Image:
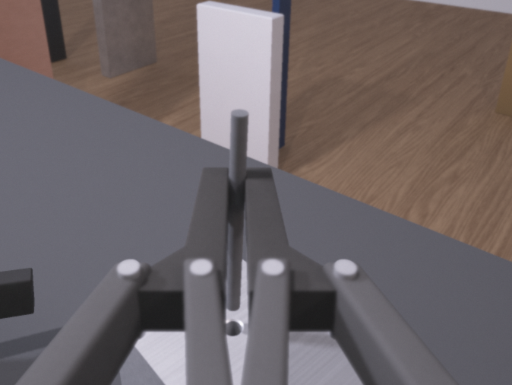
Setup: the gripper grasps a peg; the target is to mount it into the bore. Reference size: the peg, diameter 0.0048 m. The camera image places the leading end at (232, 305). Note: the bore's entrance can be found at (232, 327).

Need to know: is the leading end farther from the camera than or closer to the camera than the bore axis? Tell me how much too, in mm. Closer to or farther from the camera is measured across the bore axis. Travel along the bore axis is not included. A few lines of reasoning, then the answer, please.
Leading end at (232, 305), bore at (232, 327)
Gap along the axis ≈ 10.8 mm
Pushed straight in, it lands at (233, 329)
Its miss has a component of 1.9 px closer to the camera
Scale that way ≈ 2.41 px/mm
Offset = 1.9 / 2.41 = 0.8 mm
So: closer, 0.8 mm
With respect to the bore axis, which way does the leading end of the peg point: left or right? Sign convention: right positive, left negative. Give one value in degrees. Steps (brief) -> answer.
Leading end at (232, 305)
50 mm back along its center line: (237, 175)
If it were straight, that would be at (232, 175)
The difference has a component of 5.3 px right
At about 3.5 px/mm, that's 5.3 / 3.5 = 1.5 mm
Its upper end leans asin(1.5 / 50) = 2° that way, so its leading end points left
So: -2
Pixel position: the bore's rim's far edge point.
(232, 320)
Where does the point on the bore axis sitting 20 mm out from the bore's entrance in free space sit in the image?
(232, 282)
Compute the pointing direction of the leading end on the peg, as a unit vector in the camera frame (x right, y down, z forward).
[-0.03, 0.90, 0.42]
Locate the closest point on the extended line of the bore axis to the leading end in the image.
(232, 303)
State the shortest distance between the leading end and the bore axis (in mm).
0.8 mm
